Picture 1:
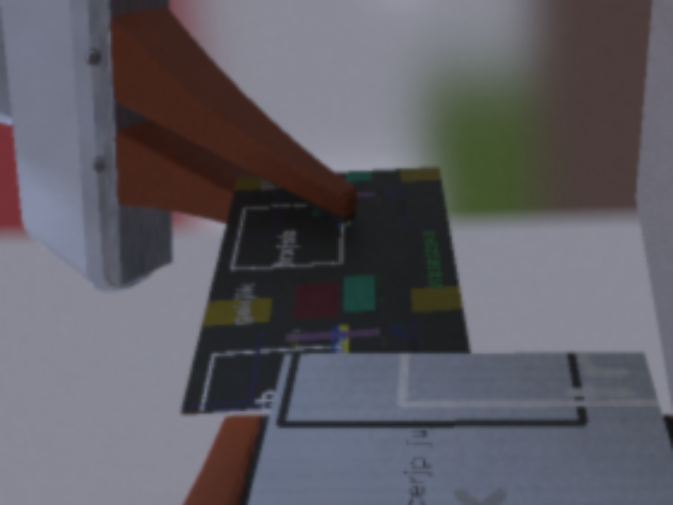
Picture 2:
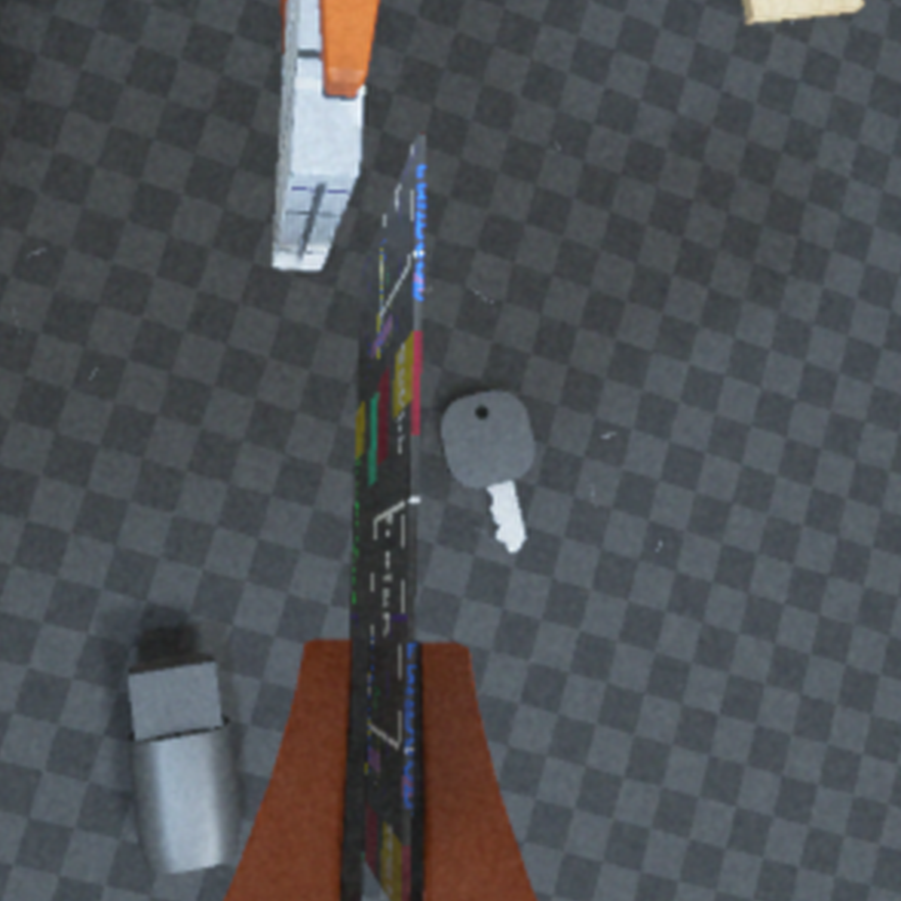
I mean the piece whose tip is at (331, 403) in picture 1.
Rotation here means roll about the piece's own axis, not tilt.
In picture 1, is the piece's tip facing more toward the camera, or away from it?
toward

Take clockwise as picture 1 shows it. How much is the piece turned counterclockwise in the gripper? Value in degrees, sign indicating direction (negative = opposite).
+8

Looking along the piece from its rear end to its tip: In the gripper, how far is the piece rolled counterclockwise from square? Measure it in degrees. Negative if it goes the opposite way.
-8
